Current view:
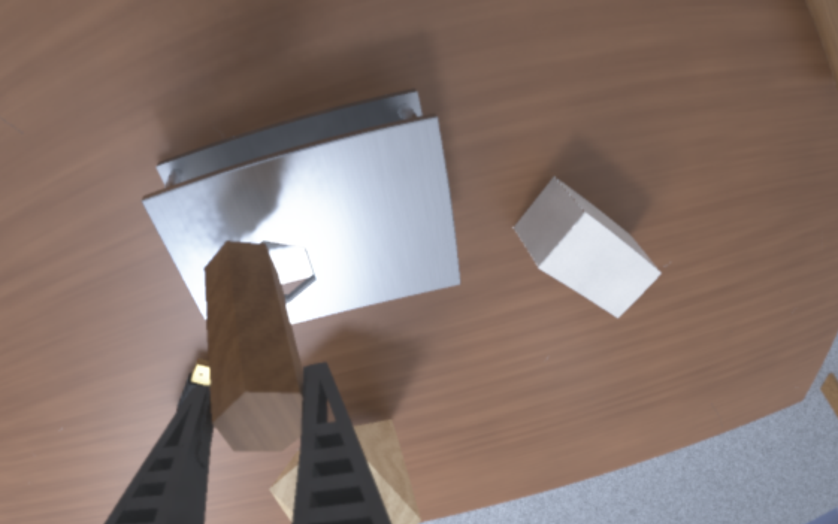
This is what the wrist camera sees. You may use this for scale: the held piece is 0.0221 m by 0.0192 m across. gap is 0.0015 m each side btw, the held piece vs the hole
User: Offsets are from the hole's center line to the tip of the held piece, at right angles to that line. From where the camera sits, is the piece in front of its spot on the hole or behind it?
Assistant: in front
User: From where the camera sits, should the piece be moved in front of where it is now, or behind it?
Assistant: behind
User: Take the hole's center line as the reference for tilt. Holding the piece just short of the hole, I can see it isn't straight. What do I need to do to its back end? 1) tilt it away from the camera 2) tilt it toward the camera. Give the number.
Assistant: 1
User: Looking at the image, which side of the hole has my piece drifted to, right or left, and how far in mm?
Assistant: Left, 10.9 mm
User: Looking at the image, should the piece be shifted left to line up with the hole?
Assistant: No
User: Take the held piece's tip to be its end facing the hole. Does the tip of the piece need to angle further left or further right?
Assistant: Further right
